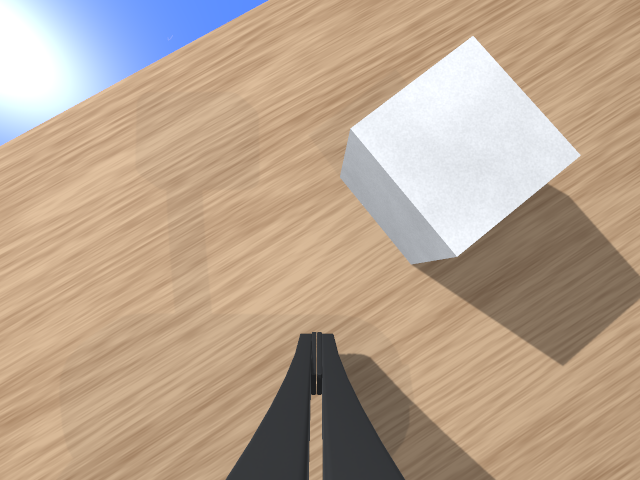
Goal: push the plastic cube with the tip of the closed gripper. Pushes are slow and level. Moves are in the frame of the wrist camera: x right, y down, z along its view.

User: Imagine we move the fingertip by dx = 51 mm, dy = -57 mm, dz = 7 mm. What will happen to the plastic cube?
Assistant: It slides, and turns counterclockwise by about 25° (seen from above).

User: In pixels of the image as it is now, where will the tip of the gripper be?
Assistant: (433, 208)
